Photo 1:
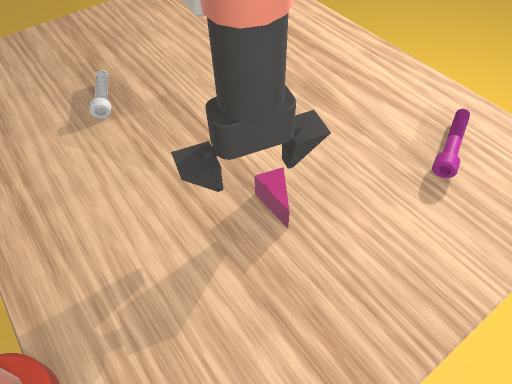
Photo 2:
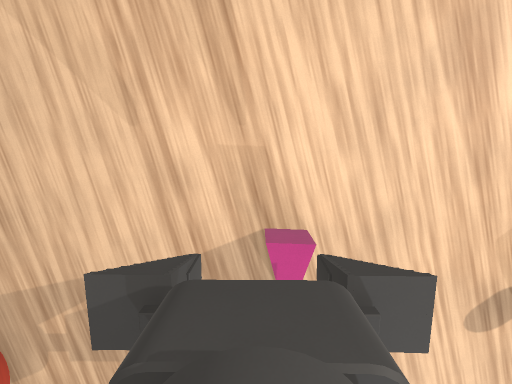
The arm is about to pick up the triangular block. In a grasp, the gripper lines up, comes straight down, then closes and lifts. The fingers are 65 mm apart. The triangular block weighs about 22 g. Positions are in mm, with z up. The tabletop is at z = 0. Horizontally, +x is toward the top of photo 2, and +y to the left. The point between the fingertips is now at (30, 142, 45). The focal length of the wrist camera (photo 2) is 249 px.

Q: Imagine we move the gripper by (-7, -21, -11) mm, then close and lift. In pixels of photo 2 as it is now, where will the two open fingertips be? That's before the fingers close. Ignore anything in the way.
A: (240, 269) and (347, 270)

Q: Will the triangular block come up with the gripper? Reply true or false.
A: false
